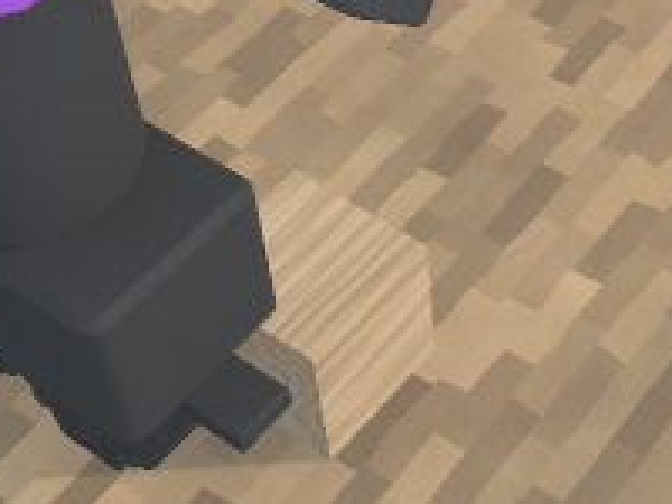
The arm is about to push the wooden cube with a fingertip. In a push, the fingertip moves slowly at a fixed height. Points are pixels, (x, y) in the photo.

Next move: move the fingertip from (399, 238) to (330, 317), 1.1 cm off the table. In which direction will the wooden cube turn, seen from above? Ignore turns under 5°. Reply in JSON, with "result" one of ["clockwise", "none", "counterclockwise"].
{"result": "none"}
